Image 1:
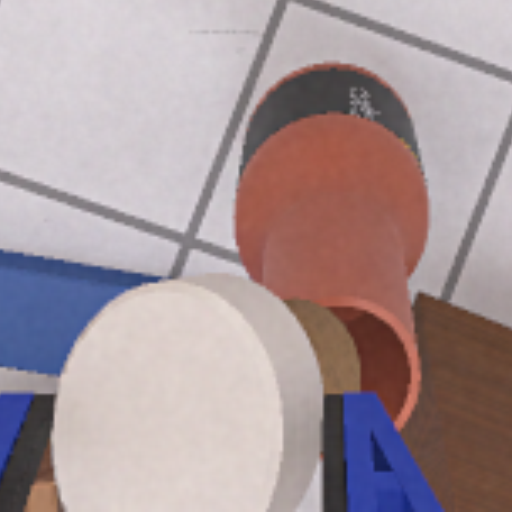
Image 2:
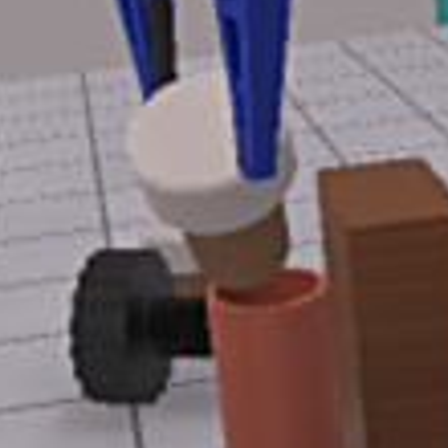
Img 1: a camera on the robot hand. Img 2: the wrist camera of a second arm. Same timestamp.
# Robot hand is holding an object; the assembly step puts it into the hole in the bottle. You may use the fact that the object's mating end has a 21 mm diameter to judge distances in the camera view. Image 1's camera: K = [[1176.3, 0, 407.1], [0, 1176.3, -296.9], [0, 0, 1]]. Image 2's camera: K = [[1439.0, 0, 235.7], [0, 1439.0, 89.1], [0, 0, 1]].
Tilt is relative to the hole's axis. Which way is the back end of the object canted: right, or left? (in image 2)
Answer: It's canted left.

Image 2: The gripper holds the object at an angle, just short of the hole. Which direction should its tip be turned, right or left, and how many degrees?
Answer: Left, 7 degrees

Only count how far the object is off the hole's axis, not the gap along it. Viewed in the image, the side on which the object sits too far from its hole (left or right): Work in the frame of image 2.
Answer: Left

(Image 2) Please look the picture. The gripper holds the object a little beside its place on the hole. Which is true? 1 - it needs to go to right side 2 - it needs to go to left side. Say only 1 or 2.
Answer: 1

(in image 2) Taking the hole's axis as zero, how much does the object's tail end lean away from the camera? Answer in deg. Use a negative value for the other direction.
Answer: -32

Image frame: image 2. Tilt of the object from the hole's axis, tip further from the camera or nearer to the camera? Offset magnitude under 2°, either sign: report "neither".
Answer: further

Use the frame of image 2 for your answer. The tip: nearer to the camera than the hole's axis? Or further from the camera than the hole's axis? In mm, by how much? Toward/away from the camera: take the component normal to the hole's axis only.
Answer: 8.7 mm nearer

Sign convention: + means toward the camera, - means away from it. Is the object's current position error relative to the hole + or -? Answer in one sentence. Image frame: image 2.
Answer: The error is +.
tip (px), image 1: [296, 376]
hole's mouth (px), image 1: [337, 378]
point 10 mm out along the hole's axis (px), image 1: [338, 421]
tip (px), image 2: [243, 248]
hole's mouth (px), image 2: [266, 287]
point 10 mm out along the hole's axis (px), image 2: [262, 240]
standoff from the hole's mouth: 11.6 mm
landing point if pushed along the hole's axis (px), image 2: [249, 304]
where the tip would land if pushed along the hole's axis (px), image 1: [297, 330]
